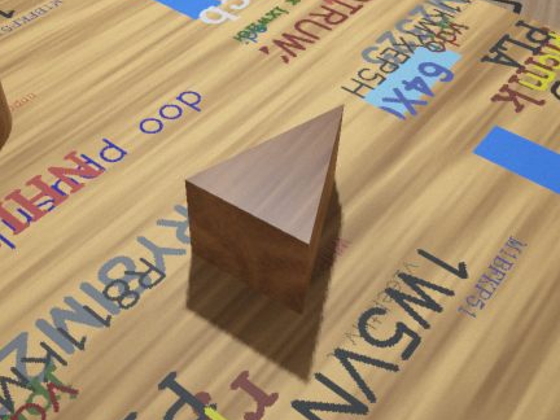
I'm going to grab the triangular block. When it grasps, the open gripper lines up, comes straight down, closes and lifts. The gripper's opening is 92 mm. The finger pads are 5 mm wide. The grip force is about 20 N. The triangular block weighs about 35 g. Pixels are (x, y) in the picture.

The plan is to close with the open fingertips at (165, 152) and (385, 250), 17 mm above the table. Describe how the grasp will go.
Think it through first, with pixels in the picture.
Way in: clear.
The fingers overlap it by 22 mm from their tips.
Width at the pads: 30 mm
Once gripped, the pads press on it about 20° from head-on.
Weight: about 35 g
Center of mass: (279, 209), 4 mm horizontally from the middle of where it's gripped
The pads can hold that.
Answer: It's held firmly, and lifts cleanly.
